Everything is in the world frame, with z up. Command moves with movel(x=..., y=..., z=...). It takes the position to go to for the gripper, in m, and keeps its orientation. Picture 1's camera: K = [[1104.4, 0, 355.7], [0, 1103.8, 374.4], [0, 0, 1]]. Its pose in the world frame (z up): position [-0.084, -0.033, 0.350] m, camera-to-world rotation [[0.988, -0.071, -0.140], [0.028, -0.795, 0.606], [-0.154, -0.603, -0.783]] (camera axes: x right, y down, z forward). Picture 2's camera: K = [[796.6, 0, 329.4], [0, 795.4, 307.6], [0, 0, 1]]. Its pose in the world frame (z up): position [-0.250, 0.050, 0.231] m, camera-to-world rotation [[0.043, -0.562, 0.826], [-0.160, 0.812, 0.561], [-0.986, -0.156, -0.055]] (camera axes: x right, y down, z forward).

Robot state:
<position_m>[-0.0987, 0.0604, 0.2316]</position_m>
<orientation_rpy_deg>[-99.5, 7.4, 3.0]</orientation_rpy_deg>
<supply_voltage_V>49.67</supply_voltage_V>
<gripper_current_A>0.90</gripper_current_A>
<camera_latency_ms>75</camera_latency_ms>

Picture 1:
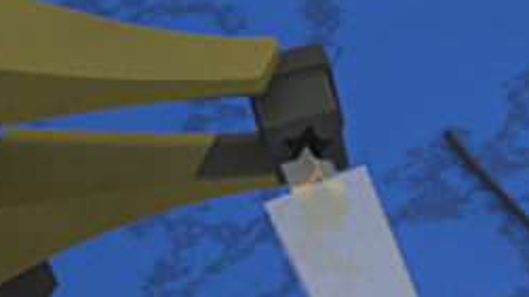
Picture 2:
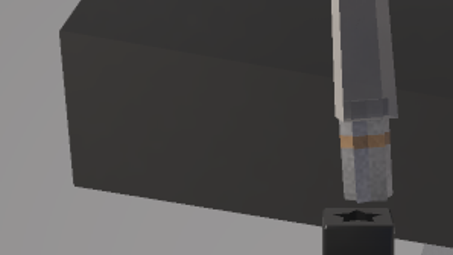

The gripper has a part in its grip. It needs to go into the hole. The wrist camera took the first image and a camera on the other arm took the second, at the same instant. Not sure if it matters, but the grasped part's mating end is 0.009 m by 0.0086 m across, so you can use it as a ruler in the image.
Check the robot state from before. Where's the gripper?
[-0.0987, 0.0604, 0.2316]
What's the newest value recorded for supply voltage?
49.67 V
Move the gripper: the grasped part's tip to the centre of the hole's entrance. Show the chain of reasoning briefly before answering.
Now at [-0.0987, 0.0604, 0.2316]
Move by [0.0003, 0.0041, 0.0015]
x: -0.0987 + 0.0003 = -0.0984
y: 0.0604 + 0.0041 = 0.0645
z: 0.2316 + 0.0015 = 0.2331
Answer: movel(x=-0.0984, y=0.0645, z=0.2331)
